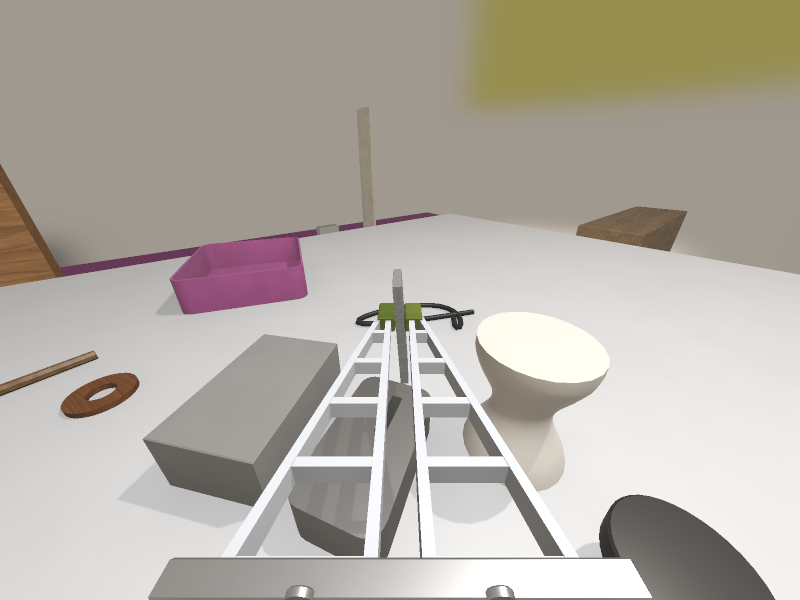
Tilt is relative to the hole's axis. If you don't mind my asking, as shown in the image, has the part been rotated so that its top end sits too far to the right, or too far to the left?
Its top end sits 4° too far to the left.
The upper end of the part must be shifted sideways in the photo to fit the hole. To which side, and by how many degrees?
Right, 4°
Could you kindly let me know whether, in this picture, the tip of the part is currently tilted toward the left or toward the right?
The tip is tilted toward the right.
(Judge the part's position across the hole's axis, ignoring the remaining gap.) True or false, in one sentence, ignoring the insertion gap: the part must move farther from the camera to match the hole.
False, it must not move farther from the camera.
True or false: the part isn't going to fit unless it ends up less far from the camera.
True
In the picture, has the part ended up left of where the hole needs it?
No
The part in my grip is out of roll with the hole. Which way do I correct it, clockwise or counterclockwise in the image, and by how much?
Clockwise, by 21°.
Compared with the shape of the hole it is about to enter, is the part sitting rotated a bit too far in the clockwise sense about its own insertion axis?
No
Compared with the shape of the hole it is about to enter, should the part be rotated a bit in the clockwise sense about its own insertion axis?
Yes
